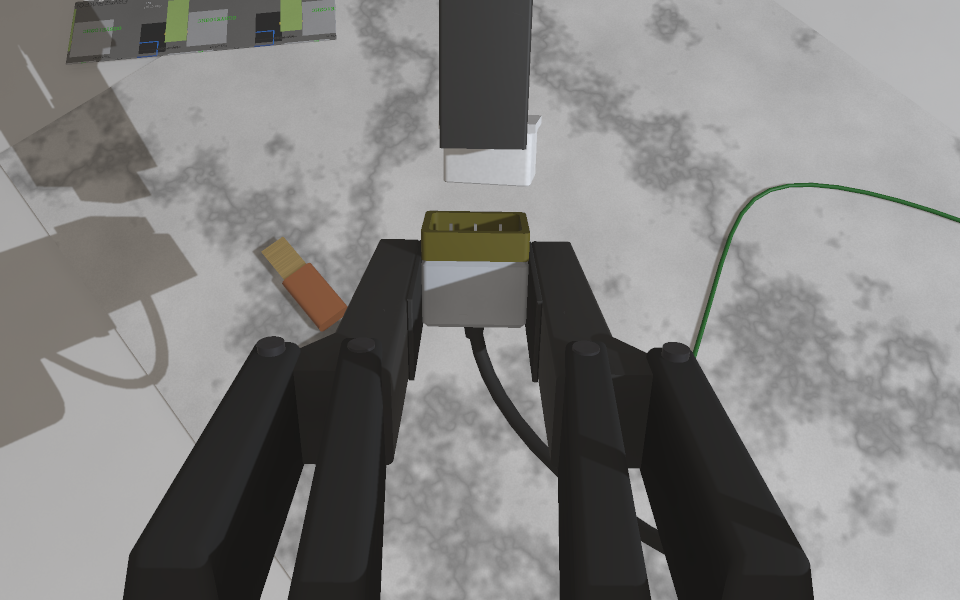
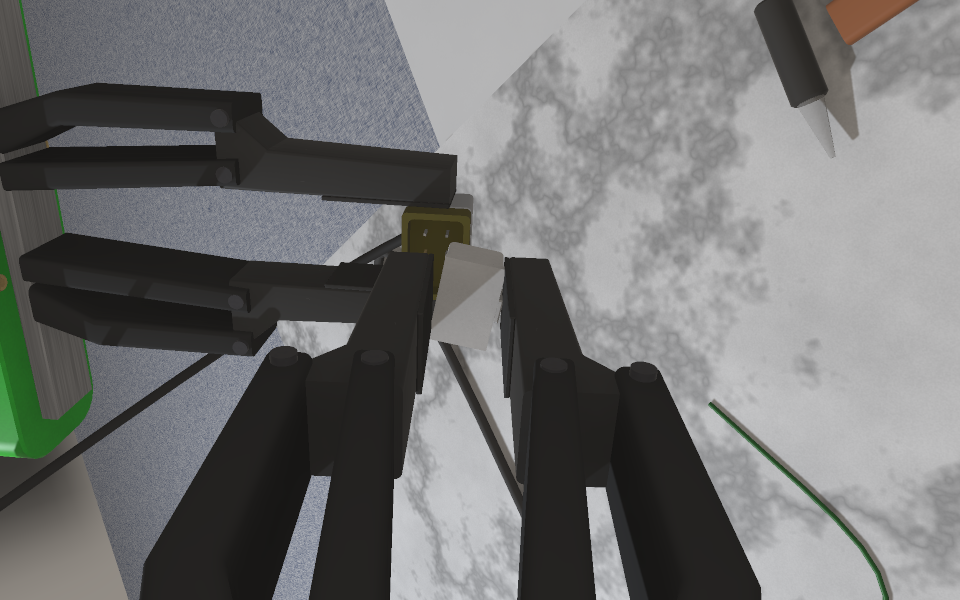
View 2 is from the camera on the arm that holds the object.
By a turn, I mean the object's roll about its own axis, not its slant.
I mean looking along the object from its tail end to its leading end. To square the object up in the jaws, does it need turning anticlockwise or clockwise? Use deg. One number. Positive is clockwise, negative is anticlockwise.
-9.8
